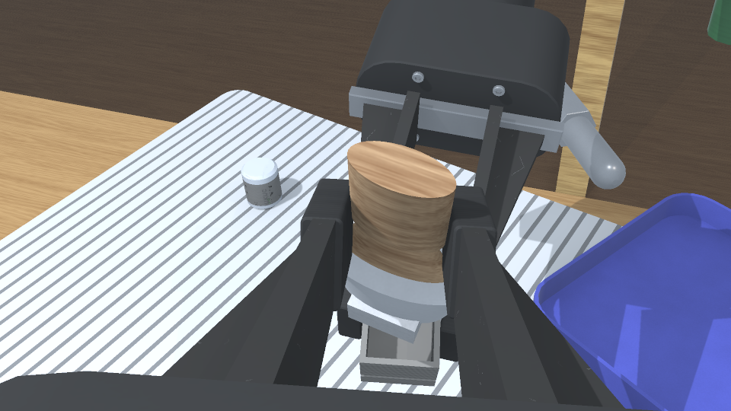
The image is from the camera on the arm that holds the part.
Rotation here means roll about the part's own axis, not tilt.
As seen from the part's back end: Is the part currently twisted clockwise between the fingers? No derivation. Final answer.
yes
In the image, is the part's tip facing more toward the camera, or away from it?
away
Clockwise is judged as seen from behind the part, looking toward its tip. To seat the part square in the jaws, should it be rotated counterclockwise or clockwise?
counterclockwise
